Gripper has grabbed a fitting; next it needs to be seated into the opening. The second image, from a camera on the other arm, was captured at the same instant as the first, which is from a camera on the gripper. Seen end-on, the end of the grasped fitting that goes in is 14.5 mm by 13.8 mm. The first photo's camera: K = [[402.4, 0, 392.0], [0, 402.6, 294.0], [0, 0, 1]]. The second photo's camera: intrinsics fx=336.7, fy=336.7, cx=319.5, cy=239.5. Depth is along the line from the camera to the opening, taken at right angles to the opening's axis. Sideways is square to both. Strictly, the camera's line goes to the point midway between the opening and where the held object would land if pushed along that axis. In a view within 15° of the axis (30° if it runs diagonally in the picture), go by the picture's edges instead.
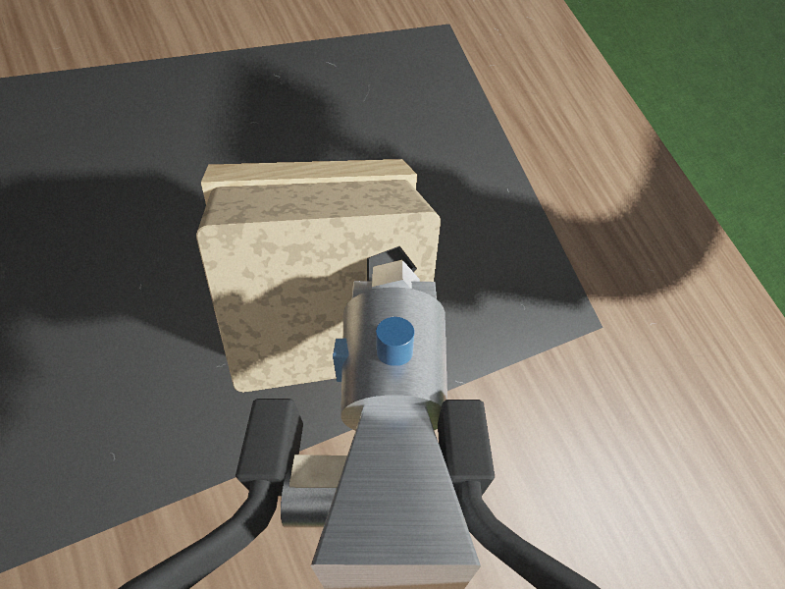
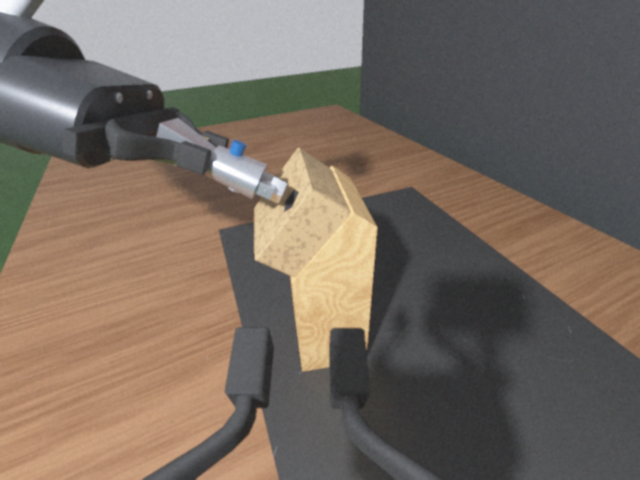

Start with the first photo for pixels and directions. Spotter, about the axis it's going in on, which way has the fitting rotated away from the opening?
Counterclockwise
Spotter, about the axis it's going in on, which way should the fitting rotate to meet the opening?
Clockwise
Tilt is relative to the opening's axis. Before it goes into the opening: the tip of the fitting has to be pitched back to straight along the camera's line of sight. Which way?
Away from the lens
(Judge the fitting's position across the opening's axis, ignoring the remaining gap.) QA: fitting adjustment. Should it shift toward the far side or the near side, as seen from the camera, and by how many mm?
Far side, 2 mm
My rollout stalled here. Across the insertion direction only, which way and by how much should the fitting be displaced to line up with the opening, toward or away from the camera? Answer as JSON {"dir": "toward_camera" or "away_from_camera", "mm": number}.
{"dir": "away_from_camera", "mm": 2}
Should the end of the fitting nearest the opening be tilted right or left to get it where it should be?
left
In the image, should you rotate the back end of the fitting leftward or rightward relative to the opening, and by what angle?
Rightward, 17.3°
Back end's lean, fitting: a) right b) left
b
